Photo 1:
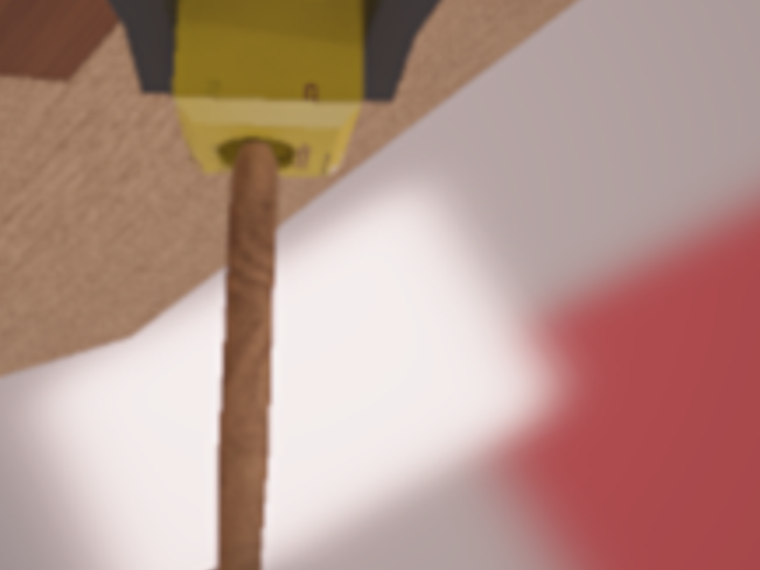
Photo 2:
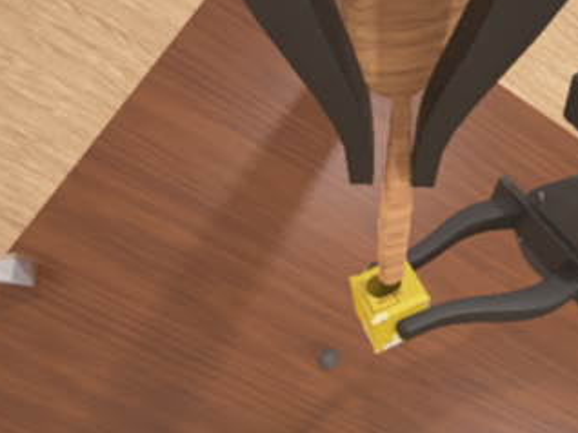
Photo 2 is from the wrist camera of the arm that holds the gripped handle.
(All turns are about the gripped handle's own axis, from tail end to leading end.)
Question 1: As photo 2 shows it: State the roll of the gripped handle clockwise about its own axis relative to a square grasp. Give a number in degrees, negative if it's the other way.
-22

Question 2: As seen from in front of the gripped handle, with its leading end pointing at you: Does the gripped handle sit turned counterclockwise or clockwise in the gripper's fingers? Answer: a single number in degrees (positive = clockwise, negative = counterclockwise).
+22

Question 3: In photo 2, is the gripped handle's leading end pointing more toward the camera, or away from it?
Away
